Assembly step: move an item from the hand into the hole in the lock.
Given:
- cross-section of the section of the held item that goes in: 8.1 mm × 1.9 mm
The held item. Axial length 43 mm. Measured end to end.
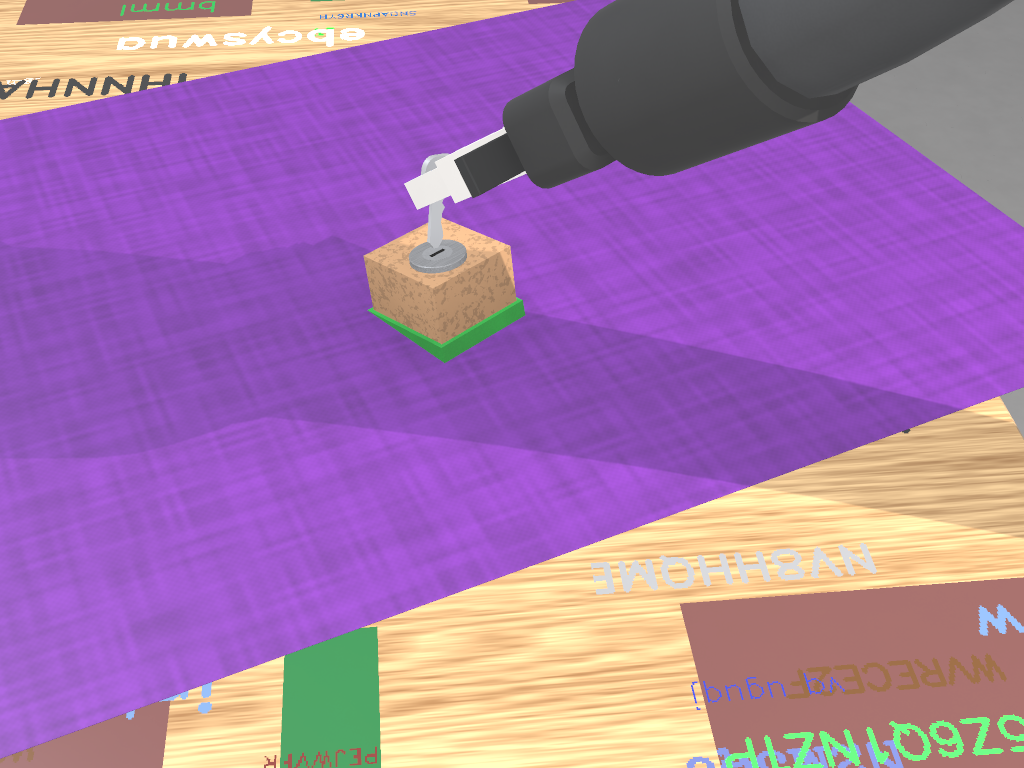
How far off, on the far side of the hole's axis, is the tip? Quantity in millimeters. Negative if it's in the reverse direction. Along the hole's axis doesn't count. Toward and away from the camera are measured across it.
-0.9
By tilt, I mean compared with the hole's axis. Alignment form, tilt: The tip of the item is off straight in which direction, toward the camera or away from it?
The tip is off straight by 9° toward the camera.
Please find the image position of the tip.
(434, 247)
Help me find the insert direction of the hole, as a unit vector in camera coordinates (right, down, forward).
[0.10, 0.82, 0.56]
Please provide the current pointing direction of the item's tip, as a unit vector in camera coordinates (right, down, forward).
[-0.08, 0.91, 0.41]
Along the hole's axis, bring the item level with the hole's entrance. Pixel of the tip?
(435, 254)
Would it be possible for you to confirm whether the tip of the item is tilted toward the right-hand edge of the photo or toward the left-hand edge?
It is tilted toward the left-hand edge.
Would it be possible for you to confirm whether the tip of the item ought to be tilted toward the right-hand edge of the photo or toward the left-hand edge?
It ought to be tilted toward the right-hand edge.
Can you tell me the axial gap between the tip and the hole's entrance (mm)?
3.5
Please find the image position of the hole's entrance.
(437, 252)
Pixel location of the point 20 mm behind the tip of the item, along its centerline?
(437, 205)
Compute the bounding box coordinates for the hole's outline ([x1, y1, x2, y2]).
[428, 248, 445, 257]
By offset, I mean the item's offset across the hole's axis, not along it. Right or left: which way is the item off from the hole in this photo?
It's off to the left.
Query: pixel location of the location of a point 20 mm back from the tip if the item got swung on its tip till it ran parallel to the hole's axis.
(428, 208)
